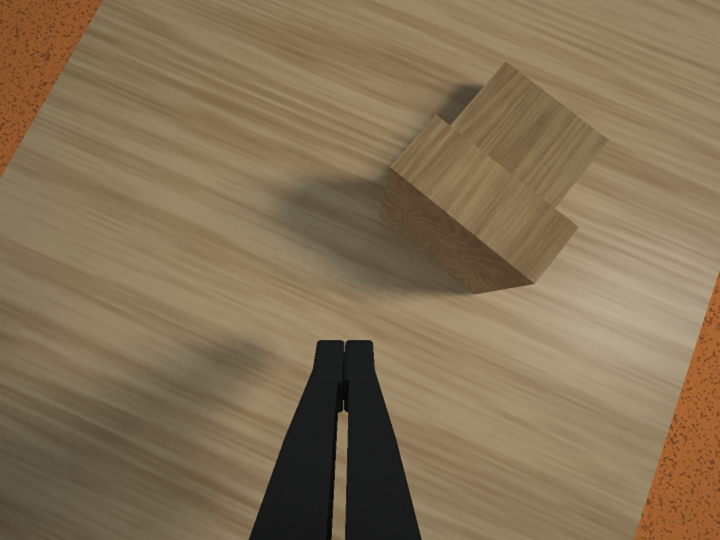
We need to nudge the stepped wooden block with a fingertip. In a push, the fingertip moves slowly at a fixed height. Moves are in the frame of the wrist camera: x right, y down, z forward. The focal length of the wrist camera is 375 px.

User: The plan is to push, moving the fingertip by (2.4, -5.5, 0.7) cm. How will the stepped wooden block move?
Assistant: It slides, and turns clockwise by about 15° (seen from above).

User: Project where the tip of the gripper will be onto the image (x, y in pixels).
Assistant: (419, 177)

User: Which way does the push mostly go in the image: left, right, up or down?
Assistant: up

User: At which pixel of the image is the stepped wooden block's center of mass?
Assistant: (481, 191)

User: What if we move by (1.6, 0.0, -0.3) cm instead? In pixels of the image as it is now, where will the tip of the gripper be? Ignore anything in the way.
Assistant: (400, 358)

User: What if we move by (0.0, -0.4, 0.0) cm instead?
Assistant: (345, 343)

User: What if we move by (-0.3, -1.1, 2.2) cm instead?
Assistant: (338, 310)
